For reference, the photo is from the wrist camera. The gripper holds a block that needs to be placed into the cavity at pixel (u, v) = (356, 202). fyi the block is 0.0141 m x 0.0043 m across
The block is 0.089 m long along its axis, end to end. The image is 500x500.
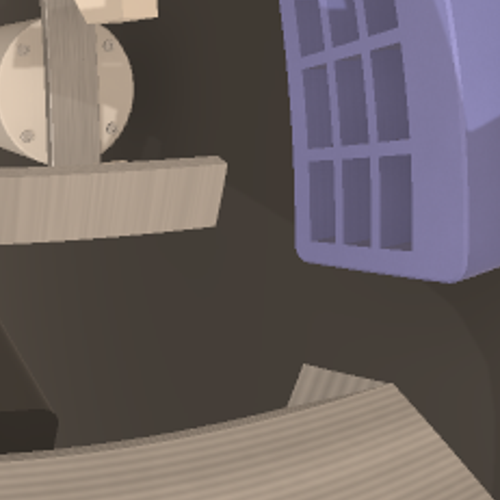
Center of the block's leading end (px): (217, 191)
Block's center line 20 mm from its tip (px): (130, 199)
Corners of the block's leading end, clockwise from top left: (218, 155), (228, 163), (216, 226), (207, 216)
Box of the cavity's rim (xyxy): [341, 157, 371, 247]
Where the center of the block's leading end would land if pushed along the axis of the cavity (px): (355, 173)
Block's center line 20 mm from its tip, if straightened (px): (130, 199)

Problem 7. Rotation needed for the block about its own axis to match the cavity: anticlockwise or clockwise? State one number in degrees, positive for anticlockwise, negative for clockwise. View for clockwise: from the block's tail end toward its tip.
24

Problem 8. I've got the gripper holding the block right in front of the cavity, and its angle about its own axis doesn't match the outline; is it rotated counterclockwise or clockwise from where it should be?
It's rotated 24° clockwise from where it should be.

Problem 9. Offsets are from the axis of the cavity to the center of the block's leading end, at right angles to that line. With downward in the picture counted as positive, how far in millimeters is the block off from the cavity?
-7 mm

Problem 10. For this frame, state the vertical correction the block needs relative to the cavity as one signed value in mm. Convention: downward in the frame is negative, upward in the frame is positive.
-7 mm
